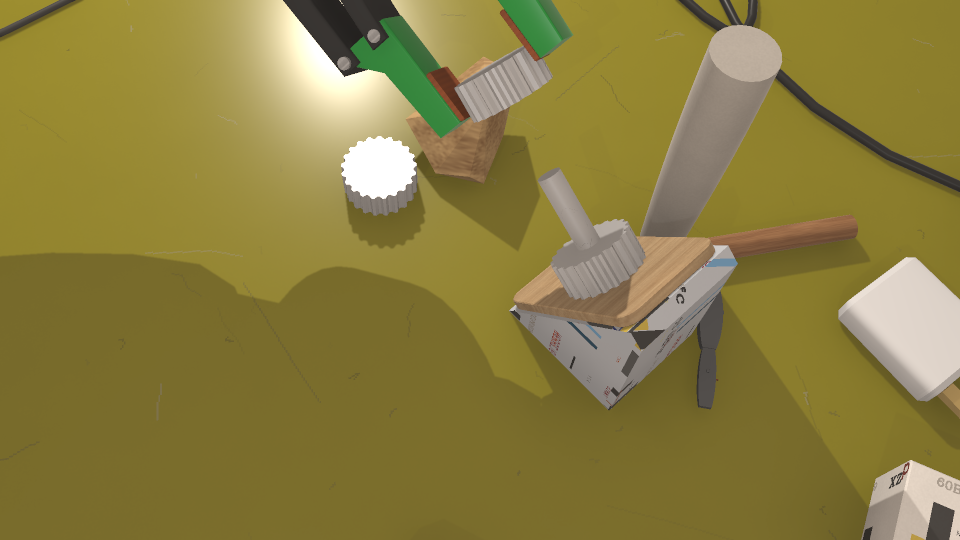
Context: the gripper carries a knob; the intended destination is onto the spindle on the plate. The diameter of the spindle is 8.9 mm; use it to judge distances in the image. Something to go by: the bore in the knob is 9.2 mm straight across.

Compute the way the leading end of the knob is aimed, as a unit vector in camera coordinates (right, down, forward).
[0.50, 0.83, 0.25]

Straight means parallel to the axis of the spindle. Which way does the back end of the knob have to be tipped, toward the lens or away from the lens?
Toward the lens

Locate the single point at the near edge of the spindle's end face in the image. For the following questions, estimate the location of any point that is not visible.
(550, 177)

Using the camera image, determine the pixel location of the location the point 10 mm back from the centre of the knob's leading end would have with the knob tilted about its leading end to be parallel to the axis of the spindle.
(498, 74)

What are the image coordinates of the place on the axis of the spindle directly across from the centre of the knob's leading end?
(508, 105)

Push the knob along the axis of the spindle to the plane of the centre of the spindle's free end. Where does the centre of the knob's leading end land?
(552, 167)

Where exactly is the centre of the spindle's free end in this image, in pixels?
(548, 174)

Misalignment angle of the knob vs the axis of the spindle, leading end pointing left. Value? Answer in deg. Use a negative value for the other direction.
1

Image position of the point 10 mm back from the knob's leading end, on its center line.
(498, 73)

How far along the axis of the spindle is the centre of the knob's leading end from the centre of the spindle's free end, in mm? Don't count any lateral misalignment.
28 mm

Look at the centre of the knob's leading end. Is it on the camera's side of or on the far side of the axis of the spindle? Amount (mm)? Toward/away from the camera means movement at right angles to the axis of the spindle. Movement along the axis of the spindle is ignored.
7 mm to the far side

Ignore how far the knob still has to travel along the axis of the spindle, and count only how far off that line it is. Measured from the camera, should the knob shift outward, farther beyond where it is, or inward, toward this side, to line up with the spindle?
Inward

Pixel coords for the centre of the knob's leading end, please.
(512, 99)
